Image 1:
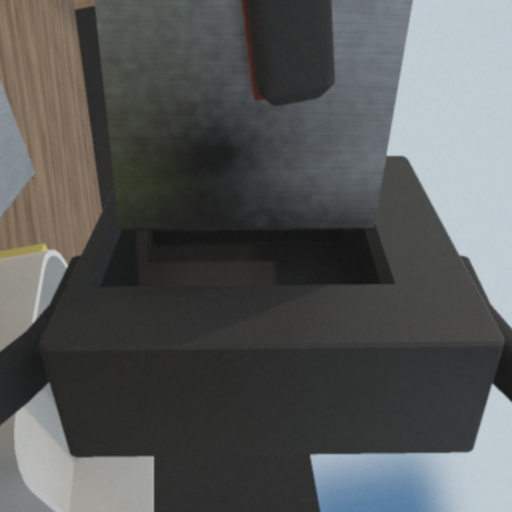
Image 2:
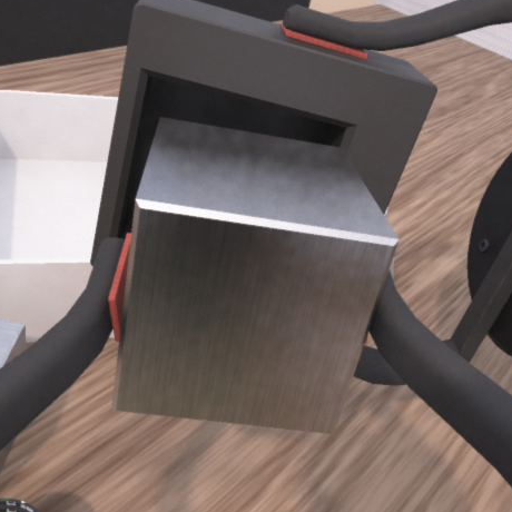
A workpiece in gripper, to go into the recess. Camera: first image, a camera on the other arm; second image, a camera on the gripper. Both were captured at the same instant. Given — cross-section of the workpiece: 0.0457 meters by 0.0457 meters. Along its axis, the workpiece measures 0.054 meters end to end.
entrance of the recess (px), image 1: [243, 212]
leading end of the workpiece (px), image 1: [242, 178]
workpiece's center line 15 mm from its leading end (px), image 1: [244, 108]
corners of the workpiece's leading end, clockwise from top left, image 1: [145, 138], [326, 140], [366, 229], [125, 230]
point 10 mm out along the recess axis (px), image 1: [242, 171]
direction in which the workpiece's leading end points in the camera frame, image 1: [-0.05, 0.83, 0.56]
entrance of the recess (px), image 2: [224, 196]
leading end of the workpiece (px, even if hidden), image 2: [235, 214]
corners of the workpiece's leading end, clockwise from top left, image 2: [164, 120], [336, 149], [297, 295], [144, 274]
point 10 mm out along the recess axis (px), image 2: [224, 212]
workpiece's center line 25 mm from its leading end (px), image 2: [239, 258]
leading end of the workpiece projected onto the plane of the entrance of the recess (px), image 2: [235, 198]
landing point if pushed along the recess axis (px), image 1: [243, 219]

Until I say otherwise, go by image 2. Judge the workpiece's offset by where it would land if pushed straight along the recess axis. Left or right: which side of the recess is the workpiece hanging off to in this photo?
right

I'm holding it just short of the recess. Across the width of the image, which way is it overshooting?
To the right.

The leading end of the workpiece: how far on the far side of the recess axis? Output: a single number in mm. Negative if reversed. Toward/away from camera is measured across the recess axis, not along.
1

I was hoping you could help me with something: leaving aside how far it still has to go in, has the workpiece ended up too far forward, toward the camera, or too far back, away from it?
back

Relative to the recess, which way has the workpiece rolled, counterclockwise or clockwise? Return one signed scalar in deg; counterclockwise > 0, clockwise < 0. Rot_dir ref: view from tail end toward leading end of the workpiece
5

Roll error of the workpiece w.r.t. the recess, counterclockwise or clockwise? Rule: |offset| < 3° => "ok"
counterclockwise

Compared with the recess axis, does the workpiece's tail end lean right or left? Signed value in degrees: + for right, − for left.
1

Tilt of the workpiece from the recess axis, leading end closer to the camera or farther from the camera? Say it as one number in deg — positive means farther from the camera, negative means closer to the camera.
3

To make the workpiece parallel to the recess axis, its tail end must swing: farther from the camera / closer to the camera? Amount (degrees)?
3° farther

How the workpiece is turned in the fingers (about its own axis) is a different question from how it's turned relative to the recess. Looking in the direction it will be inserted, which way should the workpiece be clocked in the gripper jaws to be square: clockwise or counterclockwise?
Counterclockwise

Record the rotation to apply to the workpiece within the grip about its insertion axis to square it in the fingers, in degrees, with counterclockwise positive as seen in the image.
+10°
